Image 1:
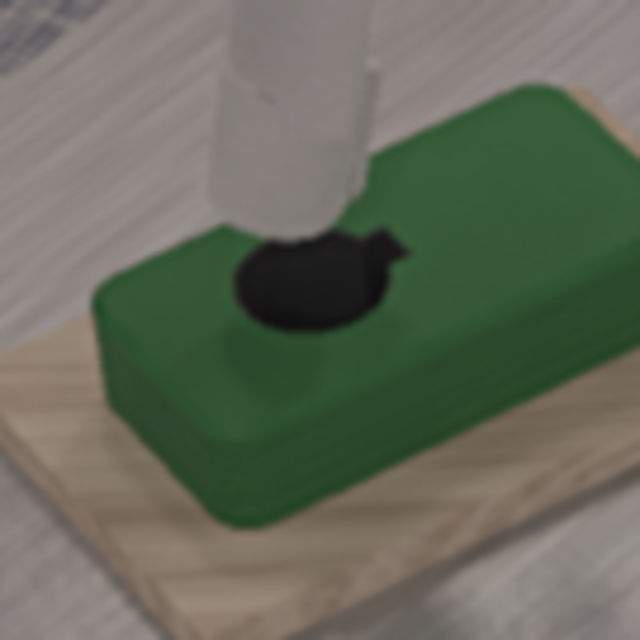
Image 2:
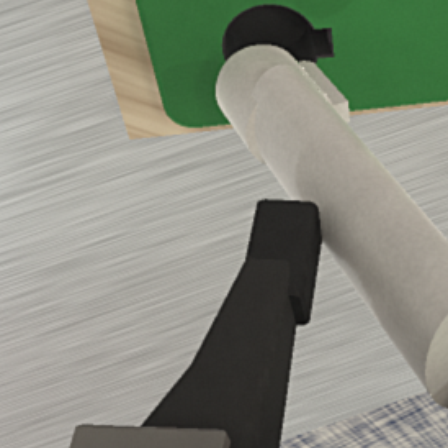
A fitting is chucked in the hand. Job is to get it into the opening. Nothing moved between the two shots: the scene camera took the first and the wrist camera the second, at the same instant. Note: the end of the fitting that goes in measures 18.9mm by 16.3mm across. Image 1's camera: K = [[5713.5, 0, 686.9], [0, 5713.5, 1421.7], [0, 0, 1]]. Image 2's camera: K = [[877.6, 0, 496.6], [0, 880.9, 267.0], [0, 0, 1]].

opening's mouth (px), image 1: (311, 280)
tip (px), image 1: (271, 205)
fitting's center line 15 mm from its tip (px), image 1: (289, 86)
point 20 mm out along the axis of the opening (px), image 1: (294, 142)
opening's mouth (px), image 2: (271, 48)
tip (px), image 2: (256, 82)
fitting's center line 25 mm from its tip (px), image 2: (310, 151)
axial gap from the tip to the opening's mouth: 12.4 mm
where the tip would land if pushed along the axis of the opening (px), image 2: (252, 46)
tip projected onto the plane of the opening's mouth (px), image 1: (282, 290)
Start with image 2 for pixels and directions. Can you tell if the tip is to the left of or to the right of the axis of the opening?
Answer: left
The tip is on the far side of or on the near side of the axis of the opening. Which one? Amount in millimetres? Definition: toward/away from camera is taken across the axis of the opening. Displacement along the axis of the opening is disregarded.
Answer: near side, 0.5 mm
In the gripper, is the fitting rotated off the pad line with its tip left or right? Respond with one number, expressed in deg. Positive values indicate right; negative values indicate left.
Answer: -32
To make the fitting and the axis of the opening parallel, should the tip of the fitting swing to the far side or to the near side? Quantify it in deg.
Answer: near side, 3°
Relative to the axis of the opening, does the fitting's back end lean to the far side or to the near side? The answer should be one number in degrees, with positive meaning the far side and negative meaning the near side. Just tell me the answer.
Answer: -3
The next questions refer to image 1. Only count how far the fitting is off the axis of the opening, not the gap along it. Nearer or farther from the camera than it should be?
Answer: nearer
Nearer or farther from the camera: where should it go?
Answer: farther
